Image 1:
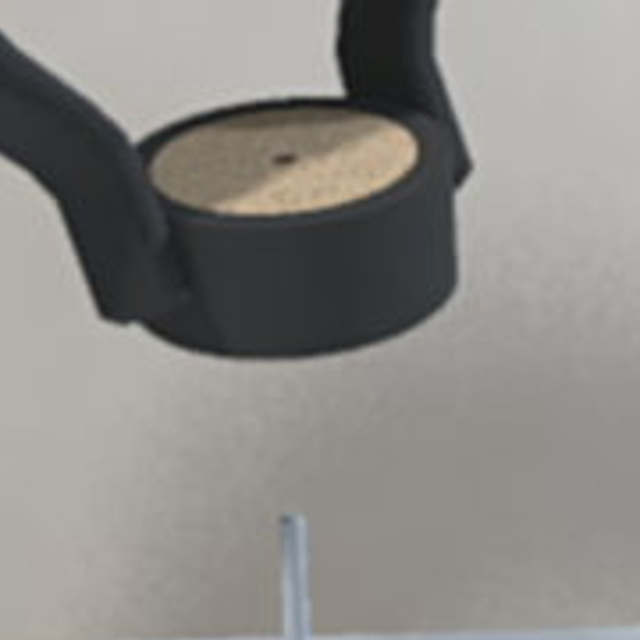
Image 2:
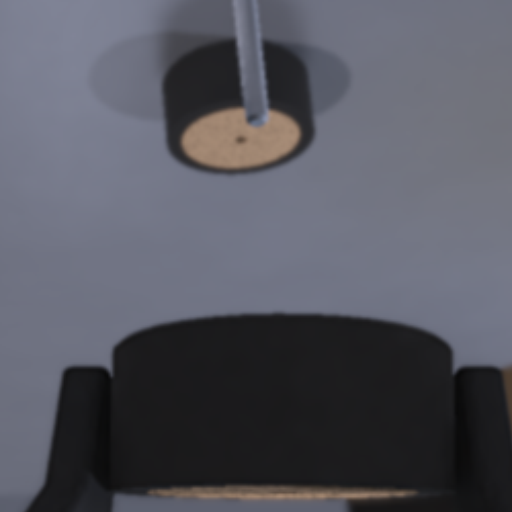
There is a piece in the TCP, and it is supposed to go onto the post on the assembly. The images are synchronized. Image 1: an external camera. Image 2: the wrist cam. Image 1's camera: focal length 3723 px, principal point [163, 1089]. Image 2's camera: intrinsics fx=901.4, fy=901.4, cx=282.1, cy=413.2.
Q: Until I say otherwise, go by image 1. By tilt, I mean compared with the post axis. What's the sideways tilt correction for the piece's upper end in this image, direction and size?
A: Right, 2.0°
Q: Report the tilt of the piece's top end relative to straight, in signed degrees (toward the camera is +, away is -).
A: +6.7°
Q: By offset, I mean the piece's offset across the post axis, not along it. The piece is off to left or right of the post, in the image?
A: Right
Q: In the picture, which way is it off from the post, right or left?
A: right
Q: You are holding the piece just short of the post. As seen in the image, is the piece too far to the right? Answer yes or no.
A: Yes
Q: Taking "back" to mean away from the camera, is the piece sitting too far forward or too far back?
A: too far forward
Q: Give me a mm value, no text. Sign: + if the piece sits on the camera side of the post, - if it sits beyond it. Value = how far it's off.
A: 1.5
